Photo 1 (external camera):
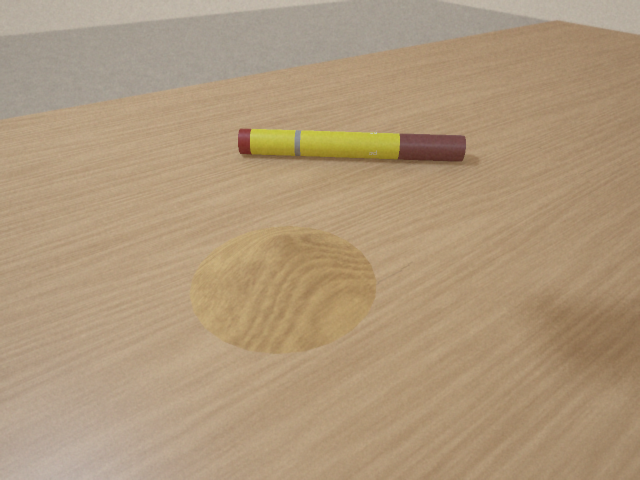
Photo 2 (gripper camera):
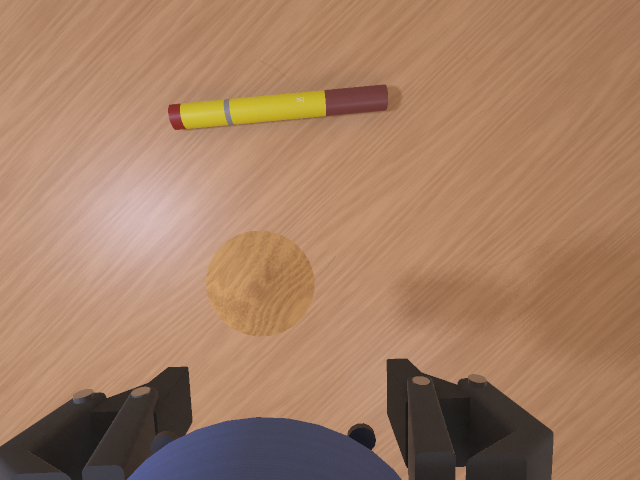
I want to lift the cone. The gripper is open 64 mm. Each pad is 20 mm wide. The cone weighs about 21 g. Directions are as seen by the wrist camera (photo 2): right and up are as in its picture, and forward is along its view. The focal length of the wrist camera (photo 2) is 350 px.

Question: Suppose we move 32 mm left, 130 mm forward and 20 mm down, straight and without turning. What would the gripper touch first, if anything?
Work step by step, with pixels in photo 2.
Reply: Path of the gripper's tip: (289, 391) to (259, 338)
Height above the table: 140 mm to 12 mm
Nothing is in the way.
Answer: Nothing

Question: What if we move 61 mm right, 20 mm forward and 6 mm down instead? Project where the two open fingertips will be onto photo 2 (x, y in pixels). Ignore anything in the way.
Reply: (369, 386) and (534, 380)

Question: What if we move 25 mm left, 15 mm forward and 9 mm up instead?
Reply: (137, 352) and (312, 346)

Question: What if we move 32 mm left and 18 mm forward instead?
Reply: (124, 373) and (294, 367)

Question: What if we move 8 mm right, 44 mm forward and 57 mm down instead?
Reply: (243, 477) and (384, 471)

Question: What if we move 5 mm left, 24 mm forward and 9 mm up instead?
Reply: (199, 343) and (362, 338)

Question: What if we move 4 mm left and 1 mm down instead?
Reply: (179, 397) and (375, 390)
